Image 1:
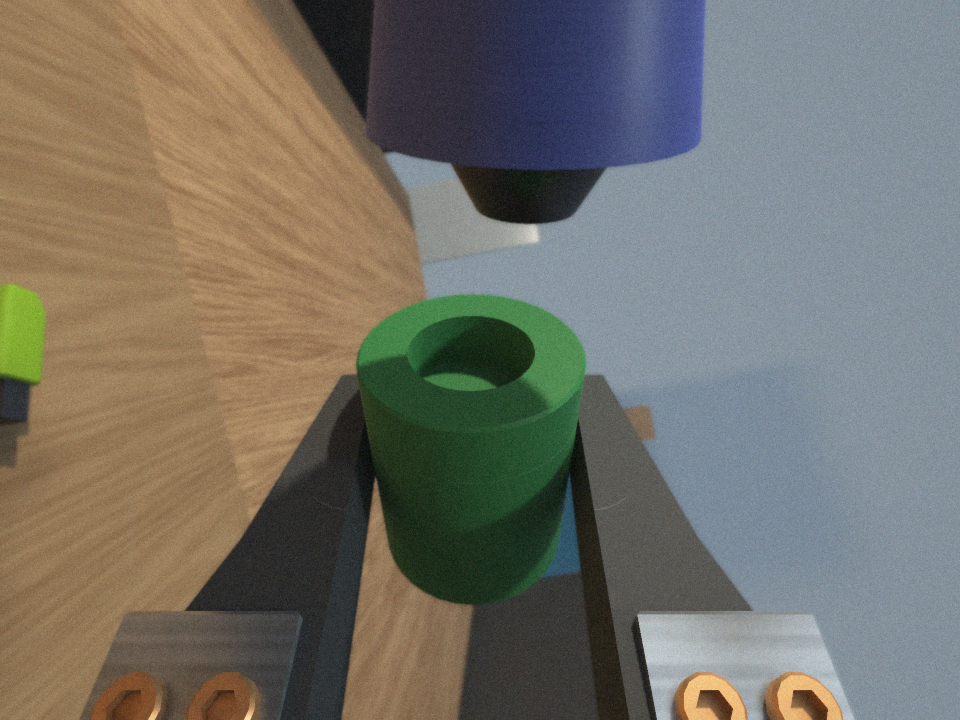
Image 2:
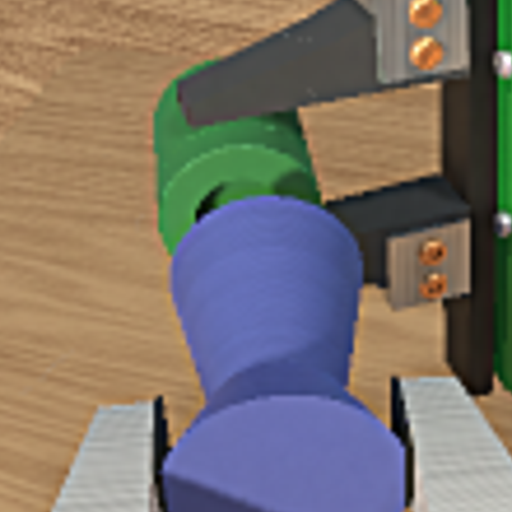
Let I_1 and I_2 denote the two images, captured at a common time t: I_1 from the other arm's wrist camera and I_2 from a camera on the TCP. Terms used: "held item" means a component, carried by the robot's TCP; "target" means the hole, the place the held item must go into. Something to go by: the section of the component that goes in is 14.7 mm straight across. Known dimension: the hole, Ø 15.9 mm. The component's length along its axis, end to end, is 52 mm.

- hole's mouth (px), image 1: (471, 349)
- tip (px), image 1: (525, 206)
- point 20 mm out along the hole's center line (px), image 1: (469, 190)
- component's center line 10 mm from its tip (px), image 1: (531, 93)
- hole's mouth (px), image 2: (241, 219)
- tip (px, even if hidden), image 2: (264, 252)
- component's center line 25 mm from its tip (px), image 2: (273, 352)
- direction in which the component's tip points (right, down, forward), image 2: [-0.06, -0.61, 0.79]
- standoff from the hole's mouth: 19.3 mm
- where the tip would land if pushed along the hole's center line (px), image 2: (252, 189)
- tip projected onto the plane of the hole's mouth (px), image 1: (517, 362)
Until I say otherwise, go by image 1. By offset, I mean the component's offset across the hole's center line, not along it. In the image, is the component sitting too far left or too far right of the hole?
Right
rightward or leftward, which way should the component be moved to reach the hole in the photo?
leftward
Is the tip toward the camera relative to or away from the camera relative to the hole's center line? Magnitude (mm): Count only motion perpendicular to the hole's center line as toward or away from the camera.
toward, 2.4 mm
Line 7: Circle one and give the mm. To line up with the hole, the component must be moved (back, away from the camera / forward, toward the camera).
Back, away from the camera, 2.4 mm
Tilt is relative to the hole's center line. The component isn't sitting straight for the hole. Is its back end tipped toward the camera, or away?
Away
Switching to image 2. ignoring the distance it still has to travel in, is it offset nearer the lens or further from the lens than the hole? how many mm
nearer the lens, 5.5 mm
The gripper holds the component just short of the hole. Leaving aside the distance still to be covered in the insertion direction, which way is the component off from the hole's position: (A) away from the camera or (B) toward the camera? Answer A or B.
B
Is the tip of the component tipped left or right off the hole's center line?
right
